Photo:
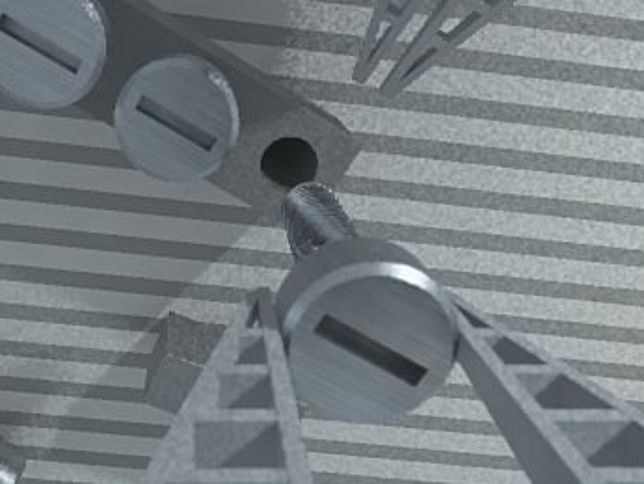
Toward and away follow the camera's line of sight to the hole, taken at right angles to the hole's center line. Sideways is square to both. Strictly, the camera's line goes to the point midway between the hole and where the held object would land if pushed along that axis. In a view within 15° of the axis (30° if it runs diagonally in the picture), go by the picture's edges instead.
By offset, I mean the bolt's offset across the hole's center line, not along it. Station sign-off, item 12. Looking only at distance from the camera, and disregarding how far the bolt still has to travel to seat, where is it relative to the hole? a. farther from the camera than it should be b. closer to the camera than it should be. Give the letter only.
a
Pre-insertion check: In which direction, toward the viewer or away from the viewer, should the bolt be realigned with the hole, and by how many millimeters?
Toward the viewer, 8.8 mm
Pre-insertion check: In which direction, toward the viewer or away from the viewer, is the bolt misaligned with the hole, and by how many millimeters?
Away from the viewer, 8.8 mm
